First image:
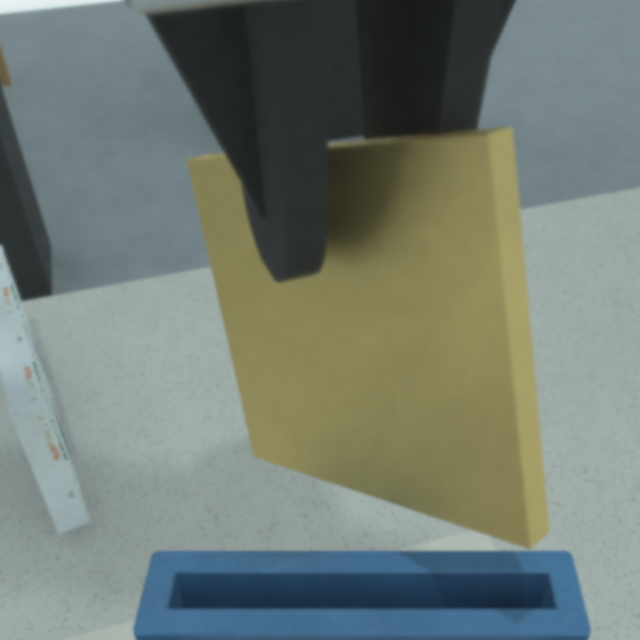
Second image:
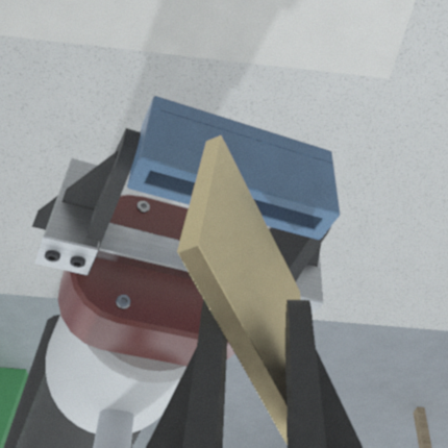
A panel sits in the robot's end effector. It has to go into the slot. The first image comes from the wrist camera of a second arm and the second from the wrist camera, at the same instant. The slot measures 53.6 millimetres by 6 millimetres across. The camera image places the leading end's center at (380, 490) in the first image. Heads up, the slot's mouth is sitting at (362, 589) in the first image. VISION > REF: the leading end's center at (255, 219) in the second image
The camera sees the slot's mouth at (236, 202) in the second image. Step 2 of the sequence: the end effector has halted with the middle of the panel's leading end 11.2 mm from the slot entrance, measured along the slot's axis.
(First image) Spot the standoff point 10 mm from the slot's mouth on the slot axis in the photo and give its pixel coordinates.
(362, 543)

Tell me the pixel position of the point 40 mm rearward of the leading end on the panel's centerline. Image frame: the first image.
(331, 206)

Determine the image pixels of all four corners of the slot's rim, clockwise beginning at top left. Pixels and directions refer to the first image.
(175, 571), (548, 571), (556, 607), (167, 607)

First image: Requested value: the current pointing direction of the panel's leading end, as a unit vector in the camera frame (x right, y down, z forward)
[0.16, 0.93, 0.33]

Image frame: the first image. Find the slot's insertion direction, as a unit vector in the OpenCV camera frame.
[0.00, 0.78, 0.62]

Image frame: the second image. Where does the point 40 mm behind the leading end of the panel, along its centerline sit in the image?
(250, 328)

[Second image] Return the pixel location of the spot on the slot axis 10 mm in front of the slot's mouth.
(235, 230)

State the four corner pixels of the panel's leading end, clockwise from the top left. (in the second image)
(206, 140), (221, 134), (300, 291), (286, 296)

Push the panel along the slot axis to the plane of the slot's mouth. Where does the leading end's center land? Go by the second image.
(255, 187)

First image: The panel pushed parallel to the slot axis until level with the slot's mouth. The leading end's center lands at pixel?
(379, 541)

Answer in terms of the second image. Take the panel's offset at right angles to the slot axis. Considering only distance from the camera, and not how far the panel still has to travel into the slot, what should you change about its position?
Move it farther from the camera

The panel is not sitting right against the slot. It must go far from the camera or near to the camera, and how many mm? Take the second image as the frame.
Far from the camera, by 6.9 mm.

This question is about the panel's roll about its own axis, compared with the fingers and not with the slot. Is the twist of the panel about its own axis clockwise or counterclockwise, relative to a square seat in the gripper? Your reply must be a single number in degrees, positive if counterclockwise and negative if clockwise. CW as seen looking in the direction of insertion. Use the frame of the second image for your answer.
25

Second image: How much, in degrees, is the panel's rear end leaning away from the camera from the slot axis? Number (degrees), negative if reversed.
-21

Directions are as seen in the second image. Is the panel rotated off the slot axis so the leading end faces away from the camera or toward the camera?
Away

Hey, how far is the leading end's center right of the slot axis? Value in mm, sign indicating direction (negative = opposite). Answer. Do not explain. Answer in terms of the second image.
5.4

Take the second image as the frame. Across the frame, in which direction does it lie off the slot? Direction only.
right

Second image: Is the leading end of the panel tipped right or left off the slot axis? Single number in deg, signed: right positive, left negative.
2

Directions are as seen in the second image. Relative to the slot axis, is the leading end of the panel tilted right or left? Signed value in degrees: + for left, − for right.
-2

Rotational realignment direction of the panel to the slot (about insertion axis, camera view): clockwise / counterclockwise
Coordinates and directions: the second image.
counterclockwise

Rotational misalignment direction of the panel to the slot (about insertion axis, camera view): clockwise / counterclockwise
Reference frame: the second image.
clockwise
